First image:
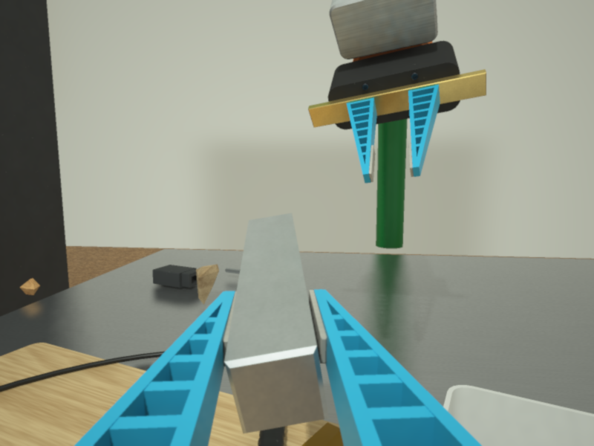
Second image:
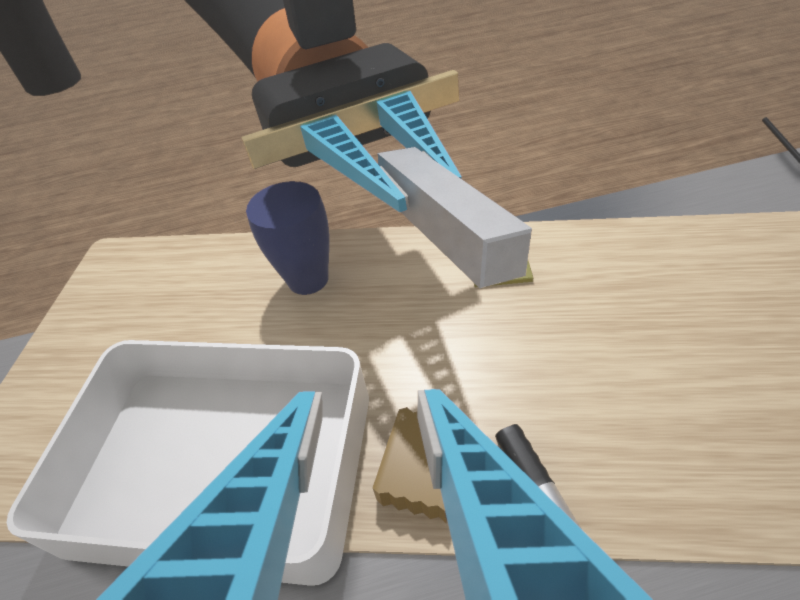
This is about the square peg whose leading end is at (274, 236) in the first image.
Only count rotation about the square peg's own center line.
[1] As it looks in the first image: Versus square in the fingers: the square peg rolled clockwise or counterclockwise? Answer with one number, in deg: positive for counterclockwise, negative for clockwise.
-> +10
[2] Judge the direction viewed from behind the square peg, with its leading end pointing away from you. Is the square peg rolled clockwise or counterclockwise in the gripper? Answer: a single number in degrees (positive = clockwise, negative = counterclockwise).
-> -10
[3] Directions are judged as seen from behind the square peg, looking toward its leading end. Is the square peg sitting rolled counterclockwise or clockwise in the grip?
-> Counterclockwise
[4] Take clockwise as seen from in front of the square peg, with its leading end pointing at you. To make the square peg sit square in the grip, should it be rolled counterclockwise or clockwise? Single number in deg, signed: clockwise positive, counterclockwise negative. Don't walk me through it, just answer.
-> -10
